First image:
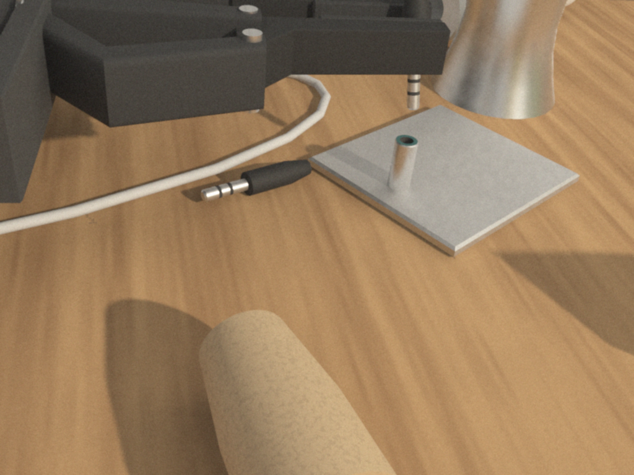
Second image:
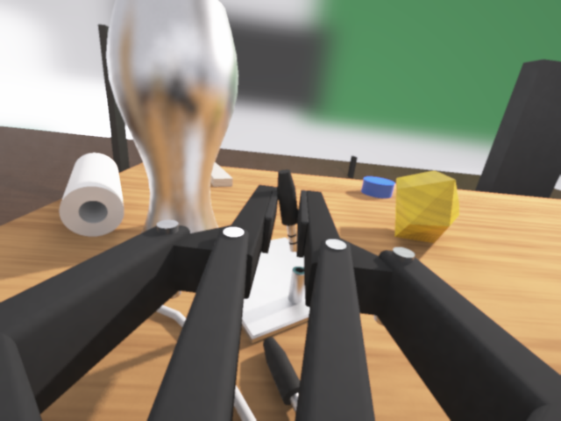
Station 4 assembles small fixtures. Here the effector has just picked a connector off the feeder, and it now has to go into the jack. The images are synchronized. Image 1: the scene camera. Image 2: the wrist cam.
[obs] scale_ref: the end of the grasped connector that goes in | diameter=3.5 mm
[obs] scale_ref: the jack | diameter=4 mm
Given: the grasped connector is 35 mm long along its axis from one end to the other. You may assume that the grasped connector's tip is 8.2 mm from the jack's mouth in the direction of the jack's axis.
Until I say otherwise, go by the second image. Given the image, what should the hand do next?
Swing the connector's back end 12° right and 6° away from the camera, pivoting on its tip. Move the connector 3.5 mm right and 0.9 mm toward the camera. Then push it straight in.
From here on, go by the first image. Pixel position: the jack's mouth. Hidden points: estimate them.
(406, 140)
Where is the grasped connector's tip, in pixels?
(412, 108)
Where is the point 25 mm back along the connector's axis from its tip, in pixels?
(415, 17)
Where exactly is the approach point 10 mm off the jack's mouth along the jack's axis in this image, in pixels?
(412, 108)
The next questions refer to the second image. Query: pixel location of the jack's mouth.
(299, 270)
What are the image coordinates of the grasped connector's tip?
(293, 251)
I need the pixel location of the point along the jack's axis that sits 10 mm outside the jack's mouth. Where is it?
(302, 249)
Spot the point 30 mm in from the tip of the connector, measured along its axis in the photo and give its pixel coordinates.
(285, 184)
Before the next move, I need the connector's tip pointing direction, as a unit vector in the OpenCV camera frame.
[0.12, 0.90, 0.43]
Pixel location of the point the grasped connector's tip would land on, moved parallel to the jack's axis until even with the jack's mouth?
(291, 267)
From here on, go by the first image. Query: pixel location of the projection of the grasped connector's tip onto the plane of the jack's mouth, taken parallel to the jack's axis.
(408, 134)
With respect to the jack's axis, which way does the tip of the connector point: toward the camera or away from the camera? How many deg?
toward, 11°
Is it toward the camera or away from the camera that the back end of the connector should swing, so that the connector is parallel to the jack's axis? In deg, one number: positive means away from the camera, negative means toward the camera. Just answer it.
-11
